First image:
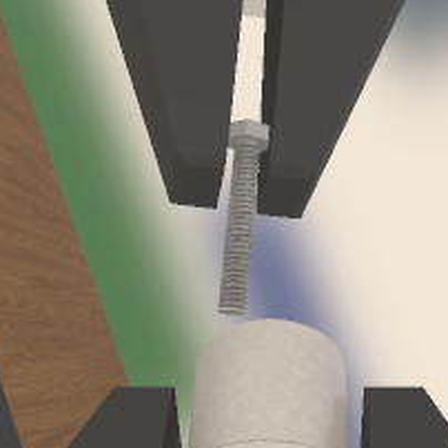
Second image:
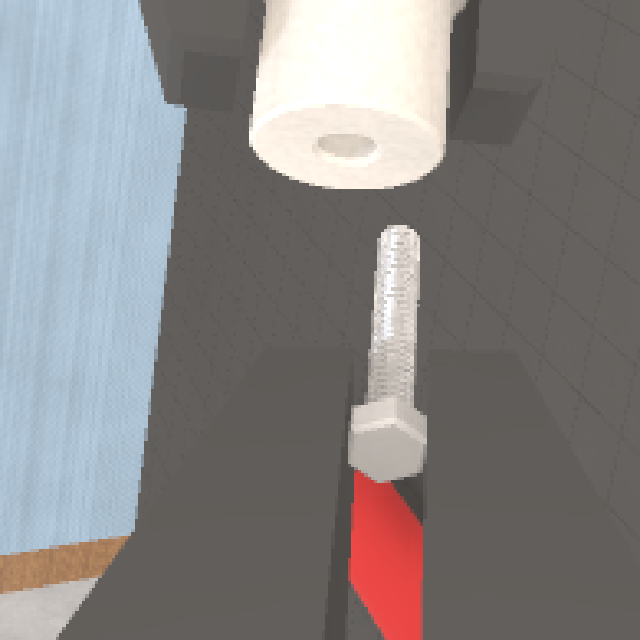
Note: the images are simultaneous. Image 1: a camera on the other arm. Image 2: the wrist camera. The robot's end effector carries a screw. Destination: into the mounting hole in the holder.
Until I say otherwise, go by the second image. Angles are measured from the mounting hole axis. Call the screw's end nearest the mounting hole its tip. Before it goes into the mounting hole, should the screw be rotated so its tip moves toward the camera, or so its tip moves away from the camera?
It should be rotated so its tip moves toward the camera.
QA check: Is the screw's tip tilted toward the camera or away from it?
The tip is tilted 30° away from the camera.
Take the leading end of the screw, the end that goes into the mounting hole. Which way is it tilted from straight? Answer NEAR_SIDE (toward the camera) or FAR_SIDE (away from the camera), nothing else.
FAR_SIDE
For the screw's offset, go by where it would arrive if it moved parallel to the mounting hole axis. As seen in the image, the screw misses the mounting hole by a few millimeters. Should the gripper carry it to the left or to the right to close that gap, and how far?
To the left, 4.3 mm
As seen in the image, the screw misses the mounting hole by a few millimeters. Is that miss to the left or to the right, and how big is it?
To the right, 4.3 mm
